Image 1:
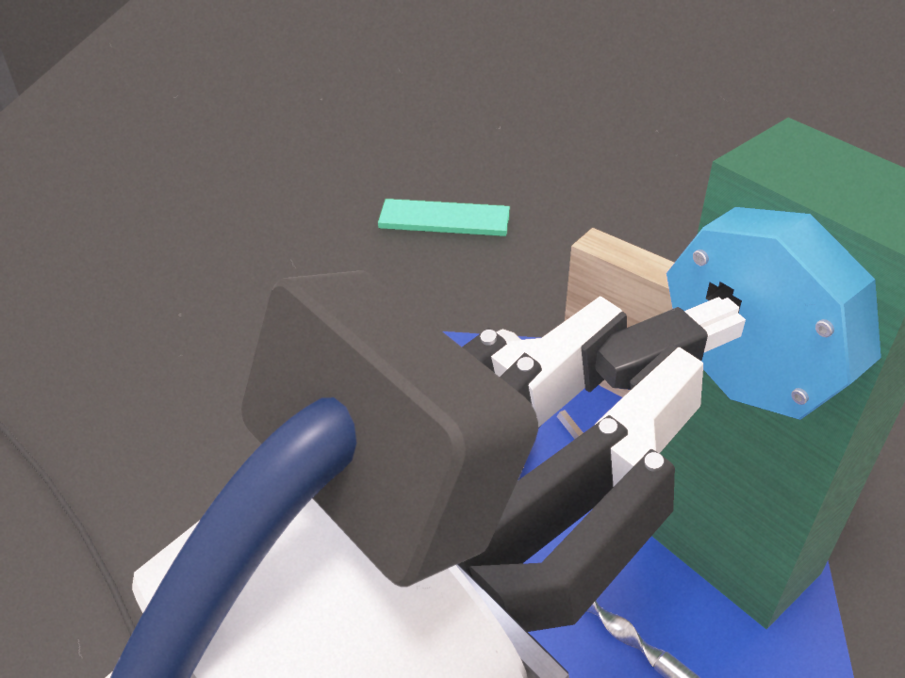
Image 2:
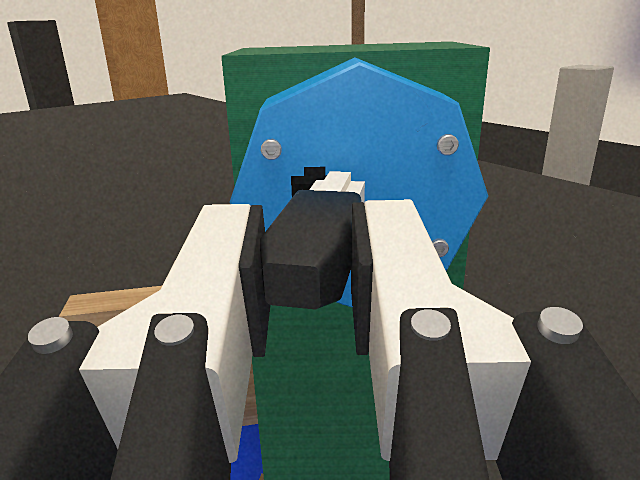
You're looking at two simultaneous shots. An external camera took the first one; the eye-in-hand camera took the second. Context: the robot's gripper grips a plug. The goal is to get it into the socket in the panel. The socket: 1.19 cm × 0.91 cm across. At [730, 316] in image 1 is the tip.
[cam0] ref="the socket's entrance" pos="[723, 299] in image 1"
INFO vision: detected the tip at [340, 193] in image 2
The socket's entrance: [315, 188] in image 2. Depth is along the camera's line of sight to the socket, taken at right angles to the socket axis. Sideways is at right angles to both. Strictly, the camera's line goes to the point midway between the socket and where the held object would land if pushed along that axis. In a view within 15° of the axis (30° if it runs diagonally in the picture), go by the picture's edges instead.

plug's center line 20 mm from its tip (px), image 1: [676, 339]
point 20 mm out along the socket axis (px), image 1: [681, 329]
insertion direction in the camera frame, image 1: [0.76, -0.46, 0.47]
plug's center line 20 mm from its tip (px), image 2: [323, 225]
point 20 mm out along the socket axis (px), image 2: [314, 218]
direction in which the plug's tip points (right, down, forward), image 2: [0.22, -0.41, 0.89]
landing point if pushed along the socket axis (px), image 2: [339, 187]
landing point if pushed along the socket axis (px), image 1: [740, 309]
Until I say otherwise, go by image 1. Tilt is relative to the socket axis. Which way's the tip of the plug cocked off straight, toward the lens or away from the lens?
Toward
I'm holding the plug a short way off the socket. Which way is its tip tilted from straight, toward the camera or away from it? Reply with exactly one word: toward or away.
toward
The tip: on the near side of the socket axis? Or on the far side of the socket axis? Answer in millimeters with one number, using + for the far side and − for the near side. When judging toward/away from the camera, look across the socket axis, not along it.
-3
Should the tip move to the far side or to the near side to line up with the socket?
far side
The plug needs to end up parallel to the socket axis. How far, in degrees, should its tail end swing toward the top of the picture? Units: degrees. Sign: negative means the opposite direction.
-10.5
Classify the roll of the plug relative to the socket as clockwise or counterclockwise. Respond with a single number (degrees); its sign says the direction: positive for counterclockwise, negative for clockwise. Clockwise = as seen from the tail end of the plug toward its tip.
0.2
